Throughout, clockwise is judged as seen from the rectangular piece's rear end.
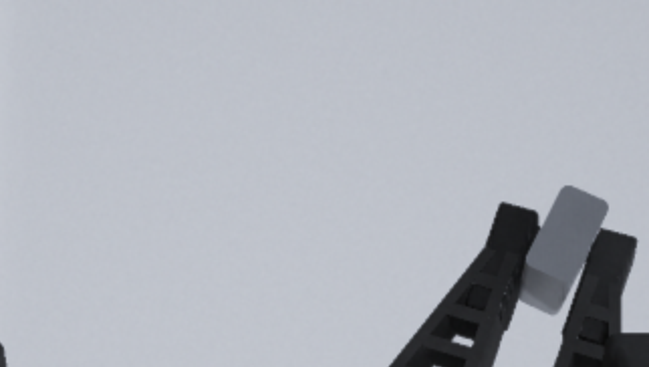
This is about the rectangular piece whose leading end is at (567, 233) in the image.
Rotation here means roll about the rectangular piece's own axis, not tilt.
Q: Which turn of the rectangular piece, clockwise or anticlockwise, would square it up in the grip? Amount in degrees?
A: Clockwise, 8°
